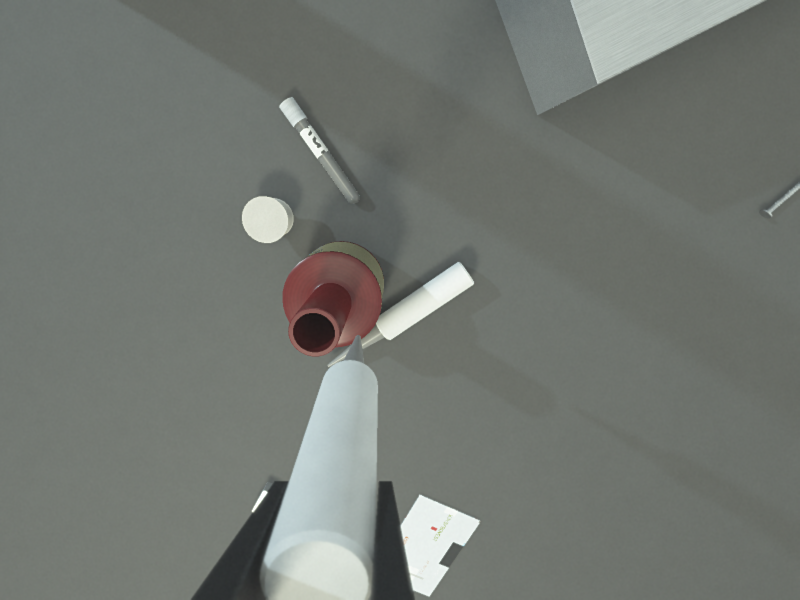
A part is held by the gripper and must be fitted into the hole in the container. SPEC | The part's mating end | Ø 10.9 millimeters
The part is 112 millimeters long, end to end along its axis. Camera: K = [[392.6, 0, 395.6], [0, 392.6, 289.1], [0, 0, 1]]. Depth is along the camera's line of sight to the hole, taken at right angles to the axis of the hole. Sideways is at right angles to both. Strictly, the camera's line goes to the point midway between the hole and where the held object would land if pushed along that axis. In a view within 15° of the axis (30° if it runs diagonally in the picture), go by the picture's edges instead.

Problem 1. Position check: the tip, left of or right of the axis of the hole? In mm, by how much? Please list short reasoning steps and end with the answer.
Tip at (358, 337), hole at (314, 332)
Gap along the axis ≈ 1.3 mm
Pushed straight in, it lands at (358, 336)
Its miss has a component of 42.4 px right
Scale that way ≈ 2.32 px/mm
Offset = 42.4 / 2.32 = 18.3 mm
So: right, 18.3 mm
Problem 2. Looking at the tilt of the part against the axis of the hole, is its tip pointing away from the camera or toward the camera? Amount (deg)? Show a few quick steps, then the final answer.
Tip at (358, 337)
50 mm back along its center line: (349, 391)
If it were straight, that would be at (342, 397)
The difference has a component of 7.1 px toward the camera
At about 2.95 px/mm, that's 7.1 / 2.95 = 2.4 mm
Its back end leans asin(2.4 / 50) = 3° that way, so its tip points away from the camera
So: away, 3 degrees
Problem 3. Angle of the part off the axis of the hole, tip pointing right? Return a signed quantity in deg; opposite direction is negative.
-1
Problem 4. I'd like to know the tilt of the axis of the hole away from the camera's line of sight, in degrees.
24 degrees
